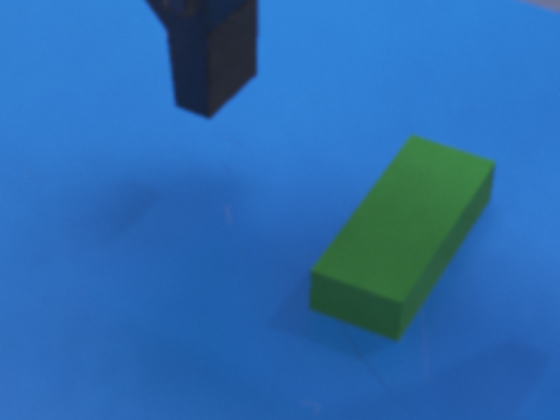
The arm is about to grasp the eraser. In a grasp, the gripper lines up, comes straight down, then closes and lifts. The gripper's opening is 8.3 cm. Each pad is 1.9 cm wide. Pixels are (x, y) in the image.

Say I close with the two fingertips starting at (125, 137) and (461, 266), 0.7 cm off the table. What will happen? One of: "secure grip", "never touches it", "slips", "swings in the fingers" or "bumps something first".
secure grip
